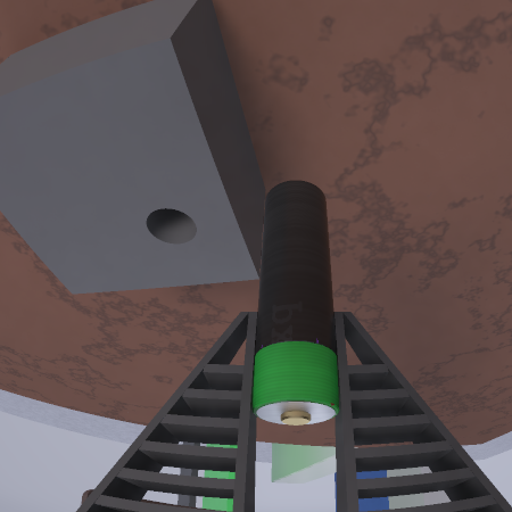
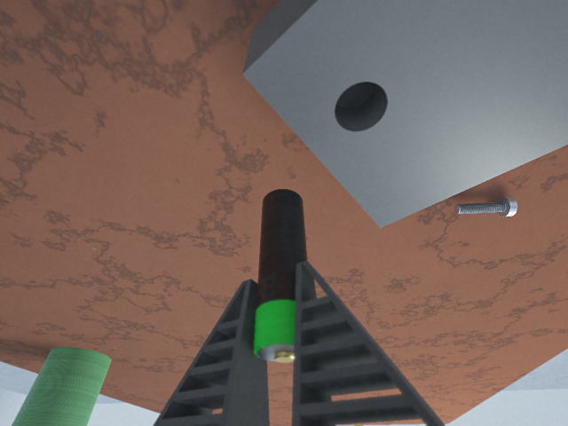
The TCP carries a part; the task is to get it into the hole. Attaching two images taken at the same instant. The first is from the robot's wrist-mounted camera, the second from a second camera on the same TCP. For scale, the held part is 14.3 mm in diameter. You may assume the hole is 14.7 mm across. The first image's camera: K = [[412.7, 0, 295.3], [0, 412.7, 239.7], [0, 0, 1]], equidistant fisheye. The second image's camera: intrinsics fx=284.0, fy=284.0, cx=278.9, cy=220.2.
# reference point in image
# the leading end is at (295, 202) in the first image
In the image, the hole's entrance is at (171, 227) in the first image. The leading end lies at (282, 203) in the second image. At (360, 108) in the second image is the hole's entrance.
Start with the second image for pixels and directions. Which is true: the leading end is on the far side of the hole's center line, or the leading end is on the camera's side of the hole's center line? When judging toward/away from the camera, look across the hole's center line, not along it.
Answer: far side
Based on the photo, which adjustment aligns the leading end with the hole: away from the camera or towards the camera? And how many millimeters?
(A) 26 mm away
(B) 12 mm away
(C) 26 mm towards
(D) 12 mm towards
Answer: C
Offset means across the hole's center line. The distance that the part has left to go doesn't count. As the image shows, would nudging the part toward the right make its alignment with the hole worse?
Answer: No
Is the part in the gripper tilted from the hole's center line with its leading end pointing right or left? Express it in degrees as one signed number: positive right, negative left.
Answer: 0
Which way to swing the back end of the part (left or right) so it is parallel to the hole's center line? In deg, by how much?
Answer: 0°
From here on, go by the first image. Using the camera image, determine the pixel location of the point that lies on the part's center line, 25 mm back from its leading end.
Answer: (295, 290)
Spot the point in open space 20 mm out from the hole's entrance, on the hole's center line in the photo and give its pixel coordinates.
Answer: (156, 285)
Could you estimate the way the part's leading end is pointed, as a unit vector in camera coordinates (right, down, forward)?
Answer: [0.00, -0.75, 0.66]
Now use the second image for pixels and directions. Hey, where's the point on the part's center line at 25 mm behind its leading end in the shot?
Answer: (283, 263)
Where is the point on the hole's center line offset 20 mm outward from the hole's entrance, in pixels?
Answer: (376, 148)
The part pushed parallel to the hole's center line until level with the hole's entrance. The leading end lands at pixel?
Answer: (282, 190)
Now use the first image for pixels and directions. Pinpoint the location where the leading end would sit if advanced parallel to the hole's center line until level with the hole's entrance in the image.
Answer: (295, 183)
